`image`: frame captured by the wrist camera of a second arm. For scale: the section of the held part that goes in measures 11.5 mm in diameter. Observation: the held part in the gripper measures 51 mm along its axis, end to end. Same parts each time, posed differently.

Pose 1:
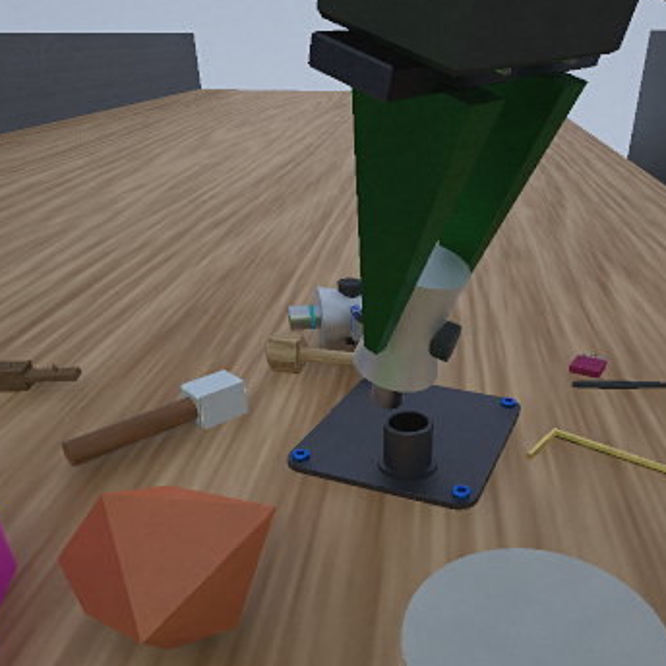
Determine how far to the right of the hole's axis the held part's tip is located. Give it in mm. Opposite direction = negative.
-7.4

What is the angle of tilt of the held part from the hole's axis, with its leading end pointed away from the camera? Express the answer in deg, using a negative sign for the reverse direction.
11.0

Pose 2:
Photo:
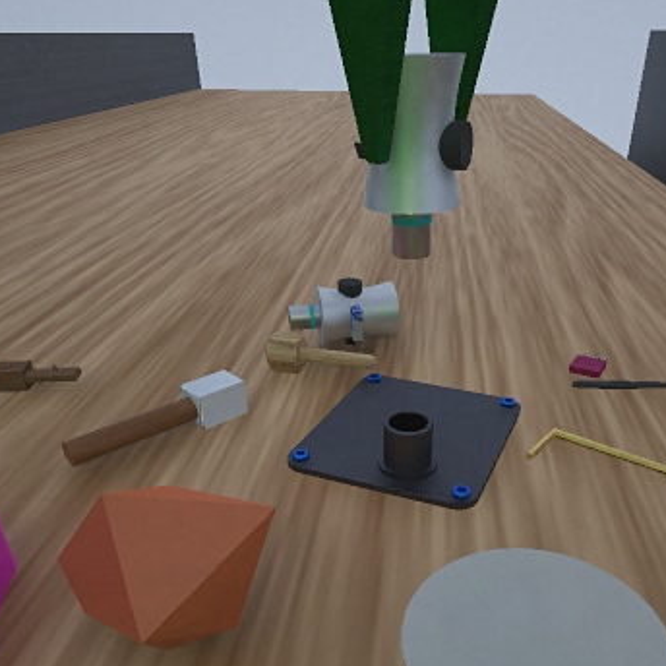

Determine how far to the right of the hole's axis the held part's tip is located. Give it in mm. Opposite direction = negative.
0.1

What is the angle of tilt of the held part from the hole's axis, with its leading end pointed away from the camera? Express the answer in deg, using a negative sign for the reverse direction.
-0.3

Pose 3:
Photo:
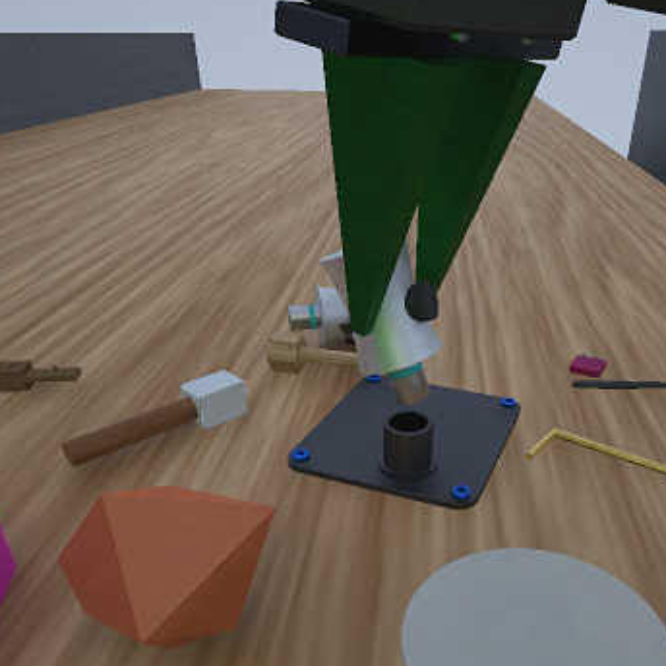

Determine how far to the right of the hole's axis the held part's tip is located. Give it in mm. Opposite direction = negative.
1.9

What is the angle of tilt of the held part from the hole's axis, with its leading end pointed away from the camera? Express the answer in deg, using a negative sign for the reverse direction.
-9.9

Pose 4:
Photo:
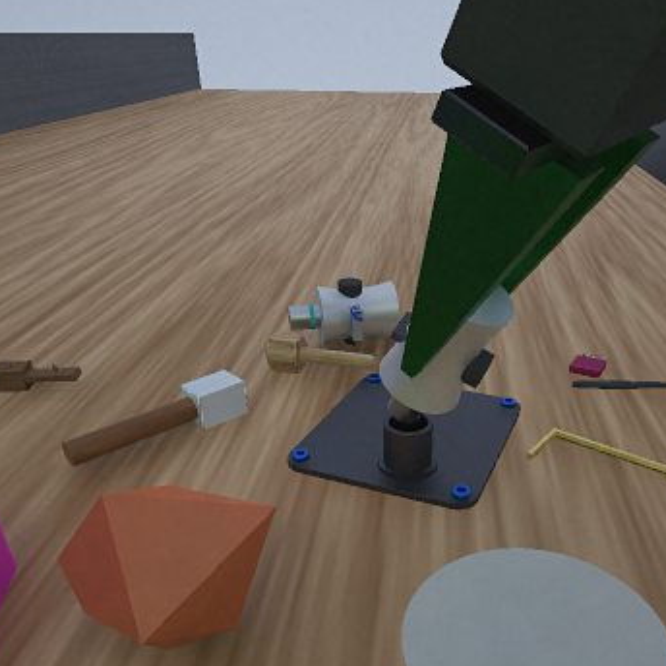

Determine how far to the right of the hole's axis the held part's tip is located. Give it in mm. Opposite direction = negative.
-1.7

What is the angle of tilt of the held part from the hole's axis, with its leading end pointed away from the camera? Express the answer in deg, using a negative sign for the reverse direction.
15.7

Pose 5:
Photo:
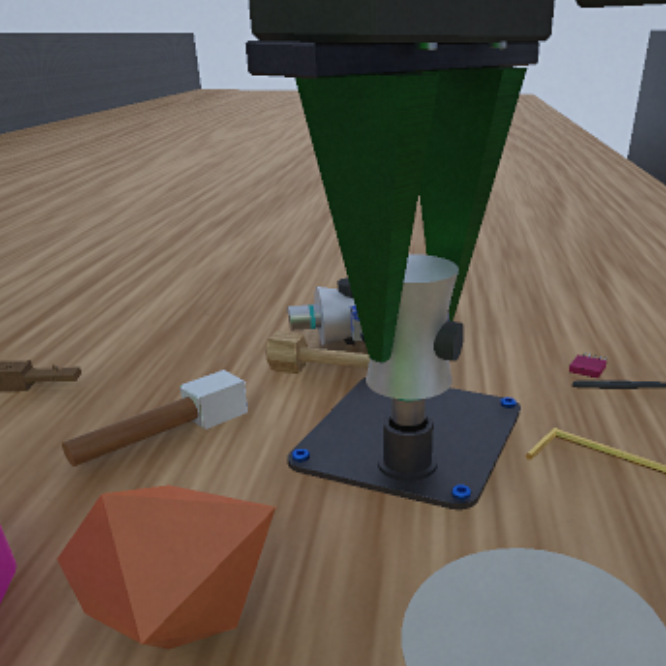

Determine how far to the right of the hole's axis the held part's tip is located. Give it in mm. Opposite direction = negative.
0.0

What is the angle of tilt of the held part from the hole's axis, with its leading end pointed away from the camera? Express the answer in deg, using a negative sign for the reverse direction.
0.0

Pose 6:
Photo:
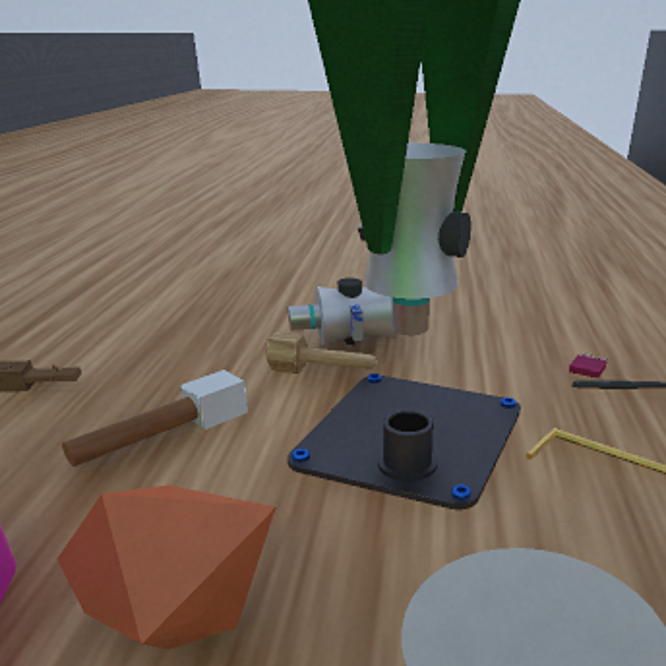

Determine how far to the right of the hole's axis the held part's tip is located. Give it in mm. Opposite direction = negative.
0.1

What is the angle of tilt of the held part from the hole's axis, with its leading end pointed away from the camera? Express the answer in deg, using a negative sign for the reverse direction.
0.0

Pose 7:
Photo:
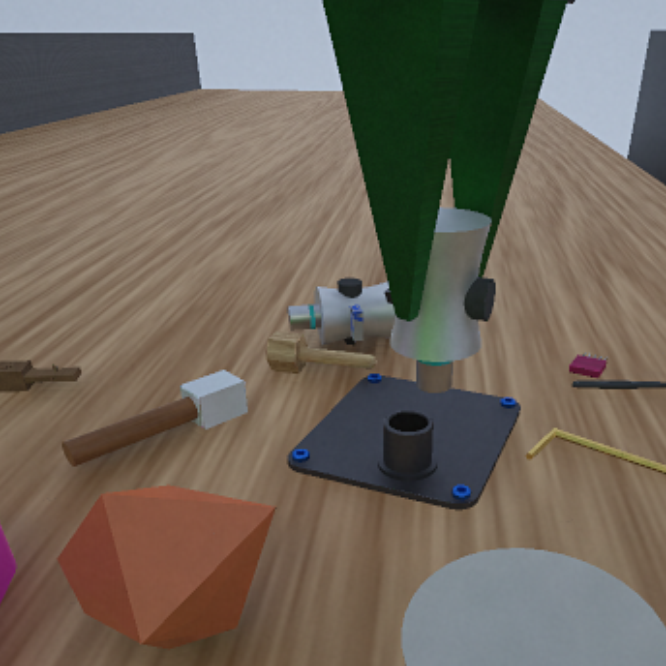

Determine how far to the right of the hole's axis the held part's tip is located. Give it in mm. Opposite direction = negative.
8.0

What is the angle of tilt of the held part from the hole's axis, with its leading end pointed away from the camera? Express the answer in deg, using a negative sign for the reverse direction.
0.0

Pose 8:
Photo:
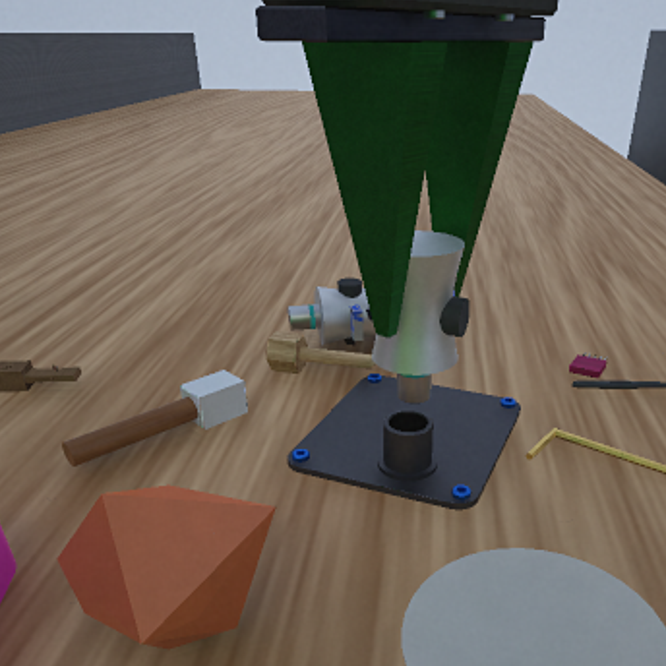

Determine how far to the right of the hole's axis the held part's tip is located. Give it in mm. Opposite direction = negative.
1.7

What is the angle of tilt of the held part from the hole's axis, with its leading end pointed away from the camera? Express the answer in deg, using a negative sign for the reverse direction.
0.0
